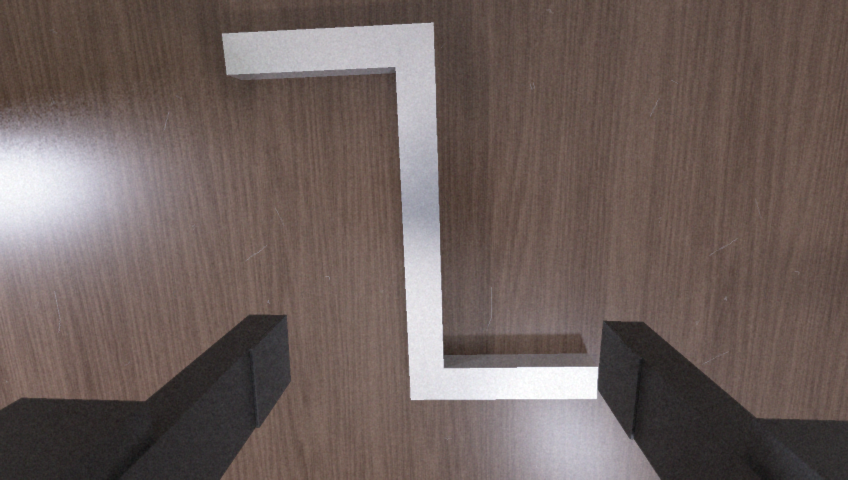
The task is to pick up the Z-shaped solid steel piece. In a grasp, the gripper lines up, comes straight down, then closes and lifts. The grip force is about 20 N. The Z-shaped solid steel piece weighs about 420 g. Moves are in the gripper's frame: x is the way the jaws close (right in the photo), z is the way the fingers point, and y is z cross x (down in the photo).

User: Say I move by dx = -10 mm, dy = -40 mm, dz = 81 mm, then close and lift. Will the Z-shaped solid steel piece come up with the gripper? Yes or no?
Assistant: Yes
